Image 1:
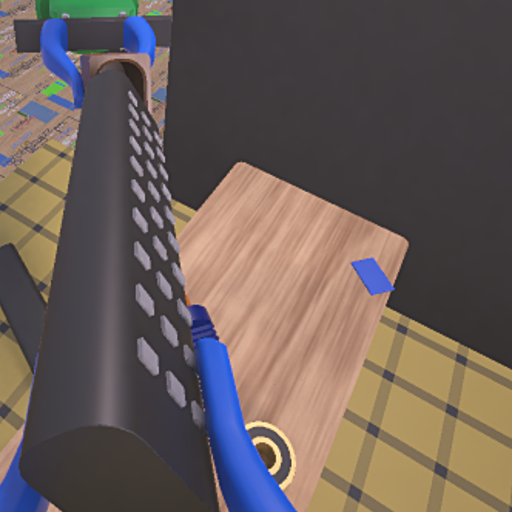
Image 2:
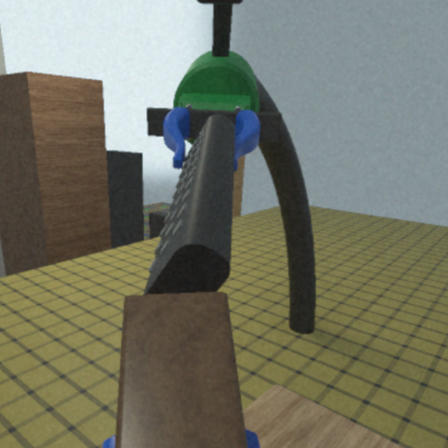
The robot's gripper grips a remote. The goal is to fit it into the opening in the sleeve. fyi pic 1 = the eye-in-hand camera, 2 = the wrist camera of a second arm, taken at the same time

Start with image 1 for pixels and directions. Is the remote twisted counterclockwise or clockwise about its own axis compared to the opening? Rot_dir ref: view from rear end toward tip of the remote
counterclockwise
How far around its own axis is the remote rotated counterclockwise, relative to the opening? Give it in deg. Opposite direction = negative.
29
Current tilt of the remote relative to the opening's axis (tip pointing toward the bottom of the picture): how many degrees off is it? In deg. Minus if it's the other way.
-16
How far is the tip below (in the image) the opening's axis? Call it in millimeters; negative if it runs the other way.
0.1
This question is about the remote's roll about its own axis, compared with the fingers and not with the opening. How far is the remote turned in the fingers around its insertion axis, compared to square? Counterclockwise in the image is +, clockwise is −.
29°
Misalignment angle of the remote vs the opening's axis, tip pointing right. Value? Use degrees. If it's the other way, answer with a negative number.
8
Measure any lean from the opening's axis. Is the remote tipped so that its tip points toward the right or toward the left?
Its tip points toward the right.
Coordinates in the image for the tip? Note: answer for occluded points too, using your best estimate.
(122, 112)
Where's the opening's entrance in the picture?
(122, 107)
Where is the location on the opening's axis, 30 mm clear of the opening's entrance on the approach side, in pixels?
(134, 116)
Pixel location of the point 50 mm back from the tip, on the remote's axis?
(123, 178)
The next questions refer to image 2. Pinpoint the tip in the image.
(182, 290)
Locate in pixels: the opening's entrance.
(177, 336)
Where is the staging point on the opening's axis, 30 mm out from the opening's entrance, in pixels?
(174, 257)
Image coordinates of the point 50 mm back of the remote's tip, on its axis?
(197, 215)
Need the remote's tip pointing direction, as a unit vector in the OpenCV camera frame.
[-0.11, 0.60, -0.79]
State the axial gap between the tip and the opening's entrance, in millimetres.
16.3 mm
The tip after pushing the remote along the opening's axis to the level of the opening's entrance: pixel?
(185, 336)
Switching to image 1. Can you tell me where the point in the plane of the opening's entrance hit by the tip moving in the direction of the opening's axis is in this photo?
(116, 107)
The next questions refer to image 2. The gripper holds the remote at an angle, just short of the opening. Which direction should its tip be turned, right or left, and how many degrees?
Right, 9 degrees
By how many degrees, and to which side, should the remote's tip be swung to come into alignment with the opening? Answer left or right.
9 degrees, right
